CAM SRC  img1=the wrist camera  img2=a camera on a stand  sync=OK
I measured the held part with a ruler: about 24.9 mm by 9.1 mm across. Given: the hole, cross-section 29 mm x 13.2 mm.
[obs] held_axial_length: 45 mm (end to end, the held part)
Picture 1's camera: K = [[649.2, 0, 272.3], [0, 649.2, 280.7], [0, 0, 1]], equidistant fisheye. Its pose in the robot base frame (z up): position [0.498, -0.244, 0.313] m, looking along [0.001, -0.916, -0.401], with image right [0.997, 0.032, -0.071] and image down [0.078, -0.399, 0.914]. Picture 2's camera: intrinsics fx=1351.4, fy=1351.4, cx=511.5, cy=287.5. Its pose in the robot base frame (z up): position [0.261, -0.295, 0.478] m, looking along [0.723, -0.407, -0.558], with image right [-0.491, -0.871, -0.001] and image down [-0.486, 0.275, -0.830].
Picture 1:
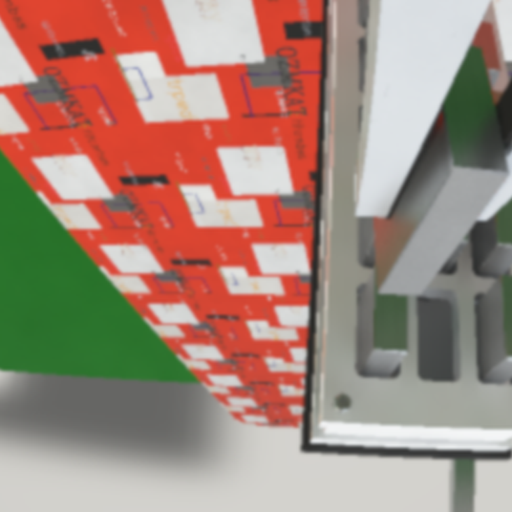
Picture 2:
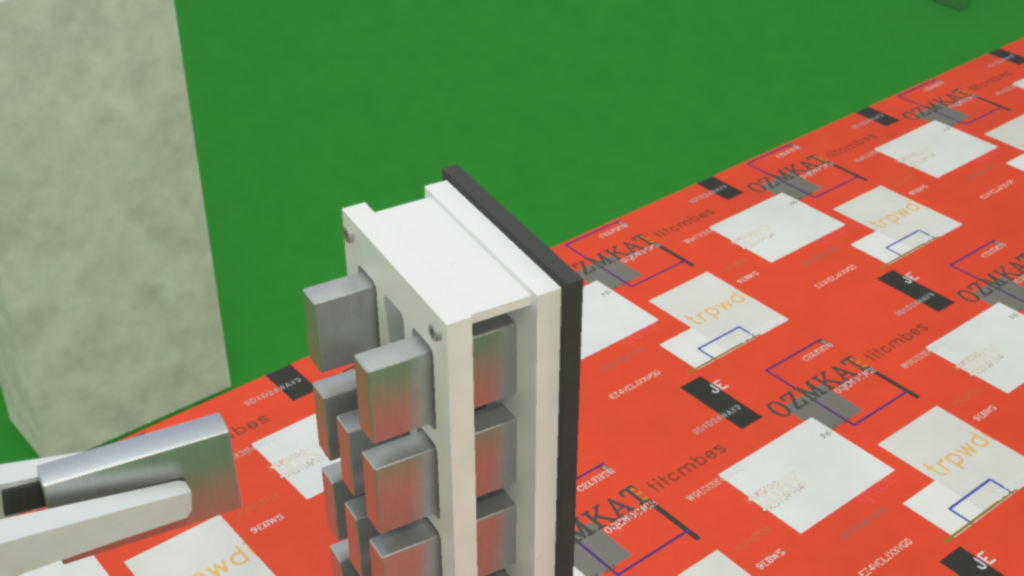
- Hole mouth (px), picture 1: (438, 334)
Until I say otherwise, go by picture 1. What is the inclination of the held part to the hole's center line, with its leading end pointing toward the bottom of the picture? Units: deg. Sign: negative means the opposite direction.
0
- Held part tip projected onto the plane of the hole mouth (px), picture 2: (435, 390)
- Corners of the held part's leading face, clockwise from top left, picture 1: (370, 186), (411, 189), (421, 296), (377, 294)
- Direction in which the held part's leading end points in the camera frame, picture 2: [0.90, -0.25, 0.37]
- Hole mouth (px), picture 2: (395, 345)
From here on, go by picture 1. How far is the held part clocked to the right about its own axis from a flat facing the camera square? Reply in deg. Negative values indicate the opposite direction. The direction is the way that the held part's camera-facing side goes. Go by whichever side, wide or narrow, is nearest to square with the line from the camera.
29
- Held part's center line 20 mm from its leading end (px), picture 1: (423, 189)
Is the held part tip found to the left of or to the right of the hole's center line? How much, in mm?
25.3 mm left
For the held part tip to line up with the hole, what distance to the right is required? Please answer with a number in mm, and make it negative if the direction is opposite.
25.3
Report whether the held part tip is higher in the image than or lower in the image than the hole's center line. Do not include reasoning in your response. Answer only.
Higher
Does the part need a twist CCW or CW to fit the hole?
It needs a 3° twist CW.
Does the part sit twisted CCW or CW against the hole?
It sits twisted 3° CCW.
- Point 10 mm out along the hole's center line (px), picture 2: (363, 356)
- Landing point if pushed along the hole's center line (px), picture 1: (354, 331)
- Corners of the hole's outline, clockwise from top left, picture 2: (383, 292), (403, 315), (408, 398), (388, 373)
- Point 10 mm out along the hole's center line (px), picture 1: (448, 322)
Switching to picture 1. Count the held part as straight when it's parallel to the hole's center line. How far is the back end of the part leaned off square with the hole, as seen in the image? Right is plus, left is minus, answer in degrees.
3°
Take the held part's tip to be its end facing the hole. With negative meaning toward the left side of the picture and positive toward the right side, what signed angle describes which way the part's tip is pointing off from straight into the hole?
-3°
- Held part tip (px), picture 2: (231, 460)
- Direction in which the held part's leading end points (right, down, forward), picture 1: [-0.08, 0.40, 0.91]
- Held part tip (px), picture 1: (395, 239)
